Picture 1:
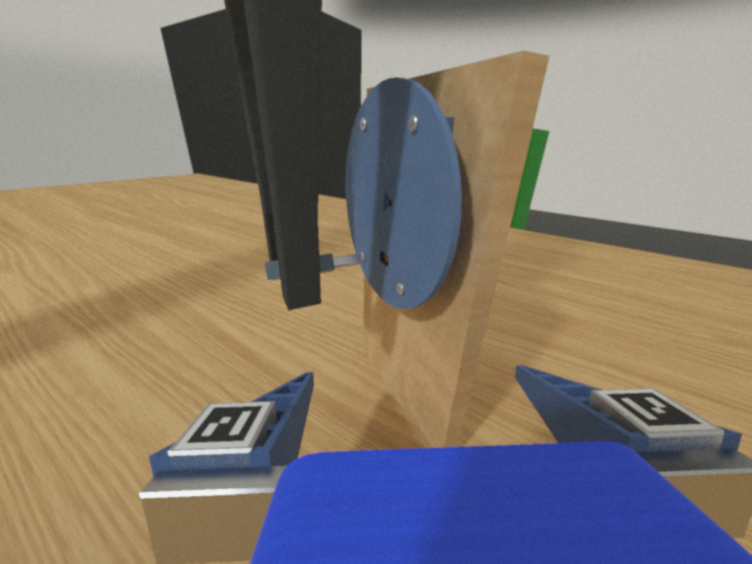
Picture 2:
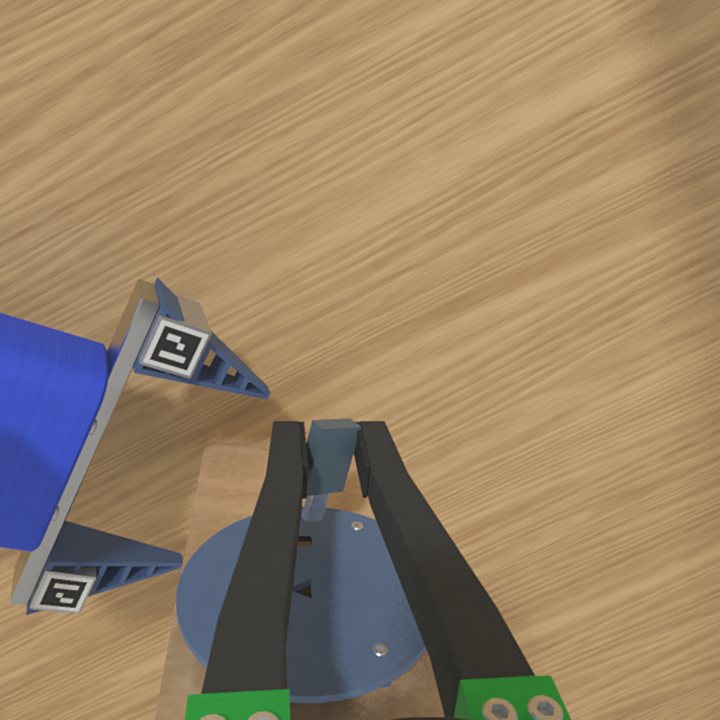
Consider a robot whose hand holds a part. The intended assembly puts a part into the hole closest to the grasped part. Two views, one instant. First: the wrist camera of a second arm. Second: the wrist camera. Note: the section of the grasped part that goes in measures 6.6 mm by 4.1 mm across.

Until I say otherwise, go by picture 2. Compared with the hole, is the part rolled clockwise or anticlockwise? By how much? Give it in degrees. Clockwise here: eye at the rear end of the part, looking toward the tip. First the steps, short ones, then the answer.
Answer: Across its tip, its midline runs from [303, 519] to [320, 516]
Matched to the hole, that would run from [301, 516] to [321, 519]
So it's rolled about 28° anticlockwise
Answer: 28 degrees anticlockwise

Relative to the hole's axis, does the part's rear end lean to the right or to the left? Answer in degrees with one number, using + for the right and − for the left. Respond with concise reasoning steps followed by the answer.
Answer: Tip at [311, 518]
30 mm back along its center line: [333, 435]
If it were straight, that would be at [315, 437]
The difference has a component of 18.4 px to the right
At about 3.25 px/mm, that's 18.4 / 3.25 = 5.7 mm
Its rear end leans asin(5.7 / 30) = 11° that way, so its tip points to the left
Answer: 11

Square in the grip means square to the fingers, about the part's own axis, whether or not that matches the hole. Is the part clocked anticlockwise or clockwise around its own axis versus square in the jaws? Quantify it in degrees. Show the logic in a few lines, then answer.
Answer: Across its tip, its midline runs from [303, 519] to [320, 516]
Square in the fingers, that would run from [301, 516] to [321, 519]
So it's rolled about 28° anticlockwise
Answer: 28 degrees anticlockwise

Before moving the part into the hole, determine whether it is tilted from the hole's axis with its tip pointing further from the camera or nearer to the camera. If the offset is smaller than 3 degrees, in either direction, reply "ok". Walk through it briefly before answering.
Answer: Tip at [311, 518]
30 mm back along its center line: [333, 435]
If it were straight, that would be at [315, 437]
The difference has a component of 4.2 px further from the camera
At about 1.63 px/mm, that's 4.2 / 1.63 = 2.6 mm
Its rear end leans asin(2.6 / 30) = 5° that way, so its tip points nearer to the camera
Answer: nearer
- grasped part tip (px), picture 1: [360, 259]
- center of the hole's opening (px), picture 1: [384, 258]
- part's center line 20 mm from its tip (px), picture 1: [308, 266]
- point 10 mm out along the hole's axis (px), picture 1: [360, 262]
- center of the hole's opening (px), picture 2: [300, 540]
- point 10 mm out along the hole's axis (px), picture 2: [301, 515]
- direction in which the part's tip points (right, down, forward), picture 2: [-0.25, 0.92, 0.29]
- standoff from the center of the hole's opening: 8.9 mm
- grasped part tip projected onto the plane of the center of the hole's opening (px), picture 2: [310, 540]
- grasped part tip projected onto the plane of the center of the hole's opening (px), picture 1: [380, 255]

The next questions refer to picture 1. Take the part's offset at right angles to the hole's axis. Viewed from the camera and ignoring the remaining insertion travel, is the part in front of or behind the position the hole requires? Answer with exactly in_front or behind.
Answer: behind

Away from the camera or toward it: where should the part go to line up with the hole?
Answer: Toward it

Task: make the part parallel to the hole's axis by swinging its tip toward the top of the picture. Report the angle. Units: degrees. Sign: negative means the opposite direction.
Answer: 1
